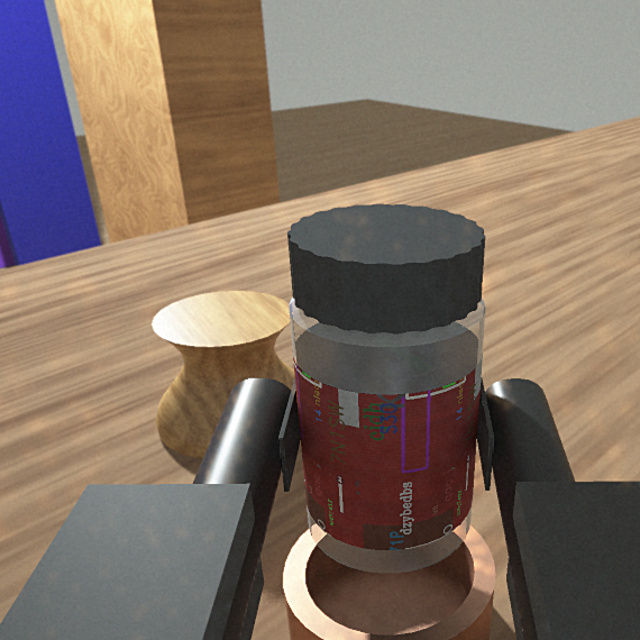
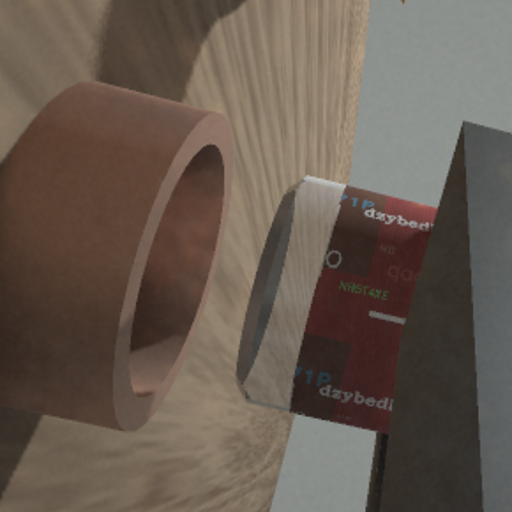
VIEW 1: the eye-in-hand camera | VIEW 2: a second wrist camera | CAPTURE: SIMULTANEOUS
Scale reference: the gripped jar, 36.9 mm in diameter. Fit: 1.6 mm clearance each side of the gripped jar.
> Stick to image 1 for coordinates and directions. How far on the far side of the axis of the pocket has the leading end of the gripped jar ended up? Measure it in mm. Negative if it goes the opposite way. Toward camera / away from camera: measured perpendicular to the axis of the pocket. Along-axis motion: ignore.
1.4
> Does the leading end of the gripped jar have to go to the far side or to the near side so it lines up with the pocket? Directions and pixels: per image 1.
Near side
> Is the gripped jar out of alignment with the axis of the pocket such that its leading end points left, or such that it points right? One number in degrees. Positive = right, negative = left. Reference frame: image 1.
0
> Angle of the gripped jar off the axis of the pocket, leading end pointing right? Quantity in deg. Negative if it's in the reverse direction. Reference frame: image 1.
0
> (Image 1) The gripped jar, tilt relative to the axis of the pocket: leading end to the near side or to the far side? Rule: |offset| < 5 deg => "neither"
neither
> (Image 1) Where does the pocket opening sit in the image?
(390, 567)
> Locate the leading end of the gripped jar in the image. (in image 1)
(390, 521)
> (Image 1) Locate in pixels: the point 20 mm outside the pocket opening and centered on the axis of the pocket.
(389, 501)
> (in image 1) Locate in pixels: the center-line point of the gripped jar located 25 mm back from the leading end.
(389, 430)
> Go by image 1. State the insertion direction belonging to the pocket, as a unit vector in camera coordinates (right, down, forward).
[-0.03, 0.85, 0.52]
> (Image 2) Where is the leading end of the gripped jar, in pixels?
(267, 284)
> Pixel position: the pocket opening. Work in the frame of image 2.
(183, 269)
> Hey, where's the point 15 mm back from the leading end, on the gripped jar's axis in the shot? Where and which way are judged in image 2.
(359, 306)
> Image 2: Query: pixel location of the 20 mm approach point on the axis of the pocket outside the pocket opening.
(309, 298)
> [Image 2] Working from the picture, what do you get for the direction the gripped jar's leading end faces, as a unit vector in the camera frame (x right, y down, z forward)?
[-0.97, -0.24, -0.10]
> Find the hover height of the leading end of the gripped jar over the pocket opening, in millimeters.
13.0
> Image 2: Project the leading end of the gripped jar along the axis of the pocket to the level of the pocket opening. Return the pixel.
(186, 265)
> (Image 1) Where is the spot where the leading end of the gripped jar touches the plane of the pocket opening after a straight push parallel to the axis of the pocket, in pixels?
(390, 562)
